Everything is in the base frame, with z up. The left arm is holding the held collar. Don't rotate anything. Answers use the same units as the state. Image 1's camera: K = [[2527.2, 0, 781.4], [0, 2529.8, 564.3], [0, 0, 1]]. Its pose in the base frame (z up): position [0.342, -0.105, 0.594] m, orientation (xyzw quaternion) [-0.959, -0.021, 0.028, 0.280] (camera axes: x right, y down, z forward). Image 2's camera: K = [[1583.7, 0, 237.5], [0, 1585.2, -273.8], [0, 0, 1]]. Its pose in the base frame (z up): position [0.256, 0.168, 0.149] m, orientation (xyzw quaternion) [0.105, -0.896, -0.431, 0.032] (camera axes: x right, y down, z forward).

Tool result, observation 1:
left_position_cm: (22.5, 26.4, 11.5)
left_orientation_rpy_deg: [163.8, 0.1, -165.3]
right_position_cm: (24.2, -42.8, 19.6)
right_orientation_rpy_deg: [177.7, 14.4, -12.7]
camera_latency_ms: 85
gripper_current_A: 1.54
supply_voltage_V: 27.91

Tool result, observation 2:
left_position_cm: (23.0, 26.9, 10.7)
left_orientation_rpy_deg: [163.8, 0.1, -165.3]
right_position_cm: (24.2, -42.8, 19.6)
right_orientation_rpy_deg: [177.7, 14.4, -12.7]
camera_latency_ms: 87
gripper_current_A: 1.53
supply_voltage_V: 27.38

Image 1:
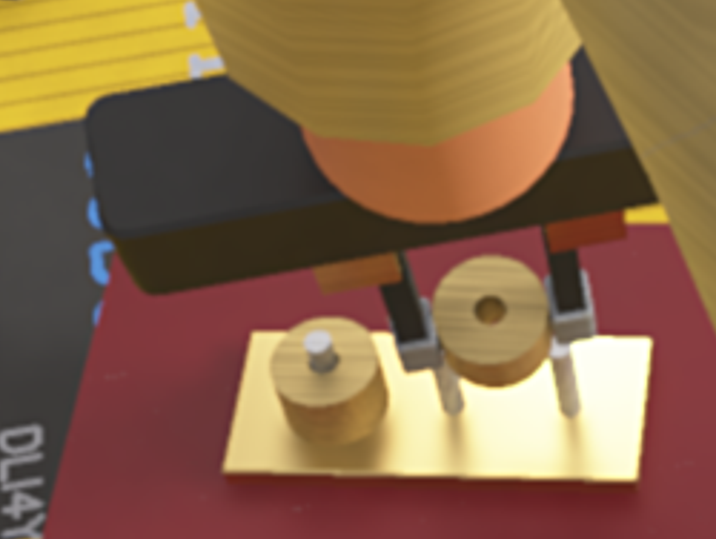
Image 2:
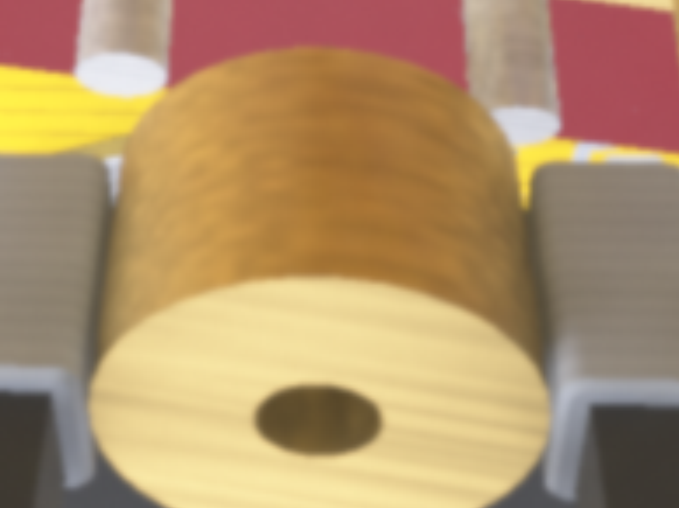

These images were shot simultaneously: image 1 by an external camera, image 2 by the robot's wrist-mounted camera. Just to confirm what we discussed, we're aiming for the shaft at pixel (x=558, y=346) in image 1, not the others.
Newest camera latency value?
87 ms

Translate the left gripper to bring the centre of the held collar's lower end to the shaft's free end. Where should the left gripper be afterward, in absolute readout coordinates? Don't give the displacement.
(24.4, 27.3, 9.9)
